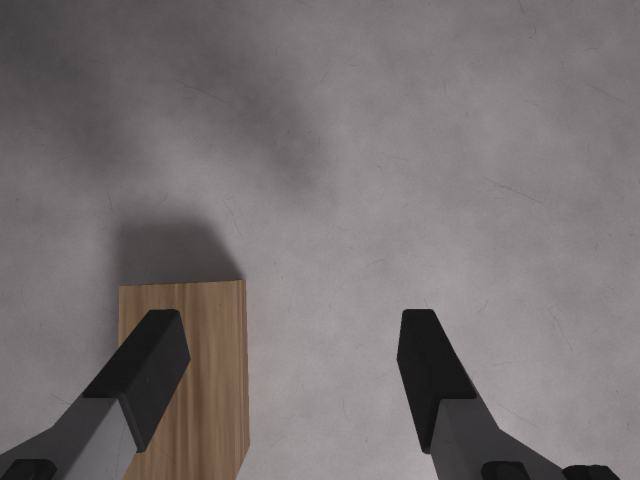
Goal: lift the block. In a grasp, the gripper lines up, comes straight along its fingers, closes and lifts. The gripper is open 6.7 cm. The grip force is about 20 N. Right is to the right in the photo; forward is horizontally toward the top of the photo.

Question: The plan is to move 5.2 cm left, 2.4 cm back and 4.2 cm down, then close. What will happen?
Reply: It's held firmly, and lifts cleanly.

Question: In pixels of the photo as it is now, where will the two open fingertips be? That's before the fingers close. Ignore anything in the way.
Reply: [107, 371] and [259, 371]

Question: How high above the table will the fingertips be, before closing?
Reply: 1.2 cm

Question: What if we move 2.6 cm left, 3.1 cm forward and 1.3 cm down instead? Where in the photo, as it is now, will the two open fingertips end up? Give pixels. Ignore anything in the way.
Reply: [133, 241] and [316, 241]

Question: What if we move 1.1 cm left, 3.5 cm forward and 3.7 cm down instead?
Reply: [200, 237] and [352, 236]

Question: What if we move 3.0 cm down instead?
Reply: [217, 320] and [381, 320]

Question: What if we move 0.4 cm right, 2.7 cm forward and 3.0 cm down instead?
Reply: [228, 254] and [389, 254]
